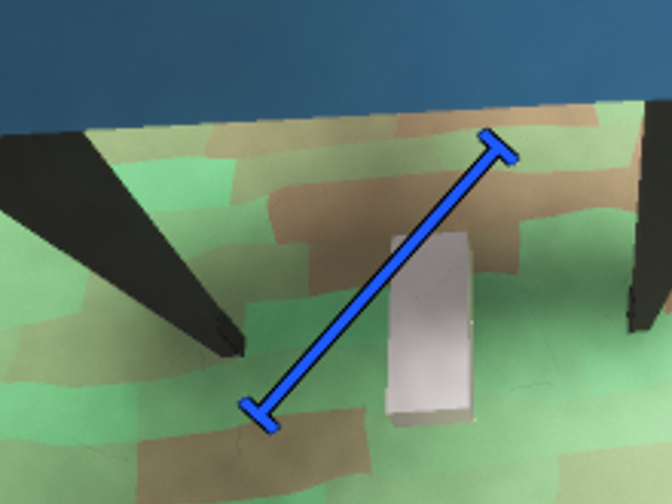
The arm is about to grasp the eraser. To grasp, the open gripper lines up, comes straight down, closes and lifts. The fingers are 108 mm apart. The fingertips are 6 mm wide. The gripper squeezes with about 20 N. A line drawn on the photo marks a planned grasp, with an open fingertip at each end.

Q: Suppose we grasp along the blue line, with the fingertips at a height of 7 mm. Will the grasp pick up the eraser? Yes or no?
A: No
